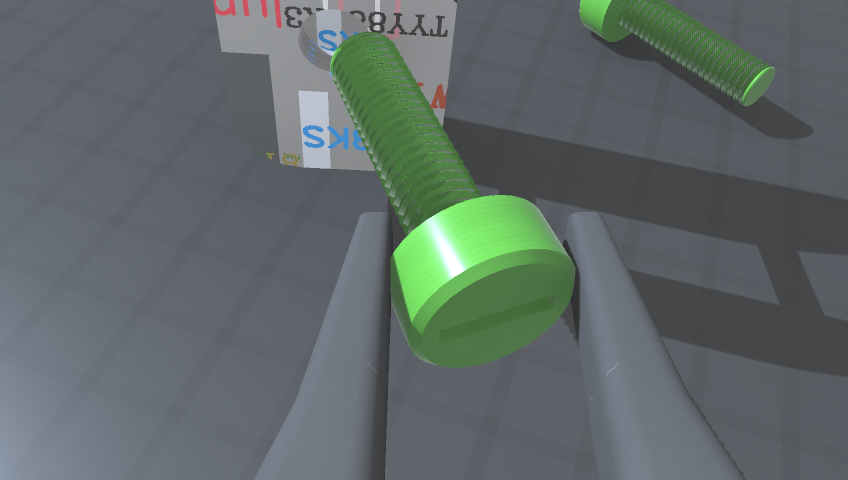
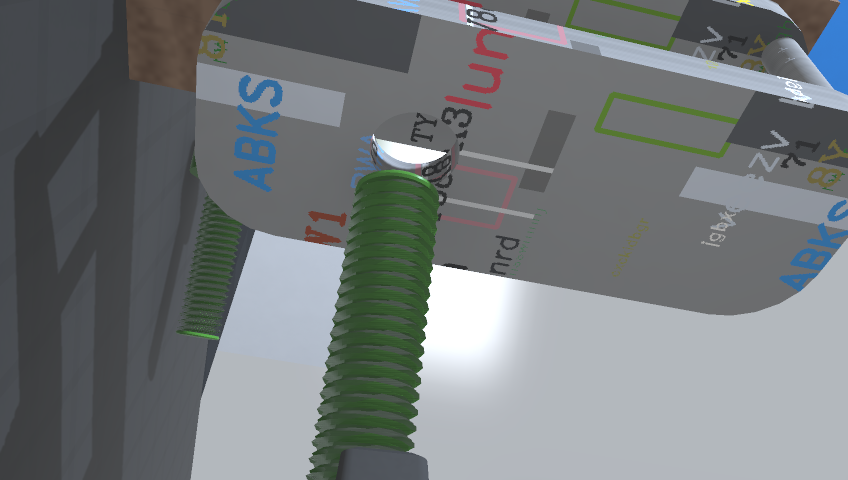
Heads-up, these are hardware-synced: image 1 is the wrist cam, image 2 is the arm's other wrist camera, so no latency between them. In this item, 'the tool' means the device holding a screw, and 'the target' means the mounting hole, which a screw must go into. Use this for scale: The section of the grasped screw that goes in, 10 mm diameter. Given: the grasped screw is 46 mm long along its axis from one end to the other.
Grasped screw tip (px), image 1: [363, 60]
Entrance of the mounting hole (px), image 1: [334, 41]
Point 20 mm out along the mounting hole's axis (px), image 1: [321, 136]
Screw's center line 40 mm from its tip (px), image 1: [475, 276]
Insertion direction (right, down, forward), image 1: [0.00, -0.76, 0.65]
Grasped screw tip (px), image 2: [397, 192]
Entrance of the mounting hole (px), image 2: [414, 151]
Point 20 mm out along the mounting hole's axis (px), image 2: [408, 272]
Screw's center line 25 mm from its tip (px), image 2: [368, 405]
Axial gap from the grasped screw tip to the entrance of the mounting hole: 3 mm
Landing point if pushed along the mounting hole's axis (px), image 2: [398, 178]
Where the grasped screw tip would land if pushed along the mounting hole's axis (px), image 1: [364, 49]
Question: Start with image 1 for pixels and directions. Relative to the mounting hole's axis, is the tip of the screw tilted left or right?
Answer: Left
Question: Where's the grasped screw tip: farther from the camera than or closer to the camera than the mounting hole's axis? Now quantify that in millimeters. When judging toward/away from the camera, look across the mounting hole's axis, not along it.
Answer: Farther, 1 mm
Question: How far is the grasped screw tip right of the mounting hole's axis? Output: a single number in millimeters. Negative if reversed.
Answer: +4
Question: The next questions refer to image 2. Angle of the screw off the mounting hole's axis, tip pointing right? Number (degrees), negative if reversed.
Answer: +3
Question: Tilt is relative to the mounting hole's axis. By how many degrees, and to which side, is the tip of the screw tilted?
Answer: 3° to the right
